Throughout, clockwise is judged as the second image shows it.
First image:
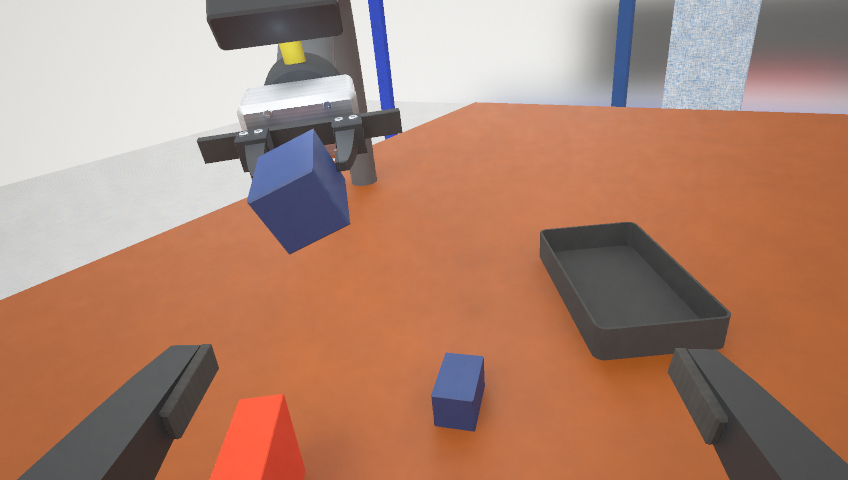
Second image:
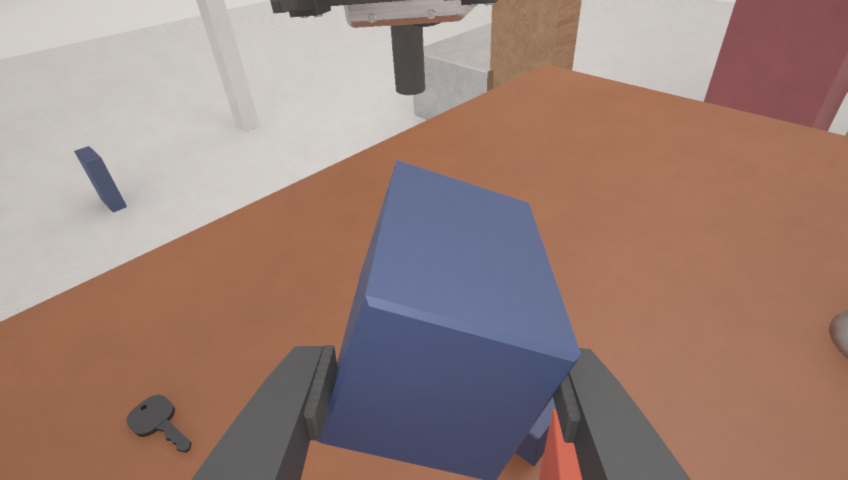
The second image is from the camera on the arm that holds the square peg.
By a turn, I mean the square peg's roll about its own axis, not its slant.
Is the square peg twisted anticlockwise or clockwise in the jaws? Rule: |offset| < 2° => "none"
Clockwise

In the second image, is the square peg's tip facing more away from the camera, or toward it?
Away
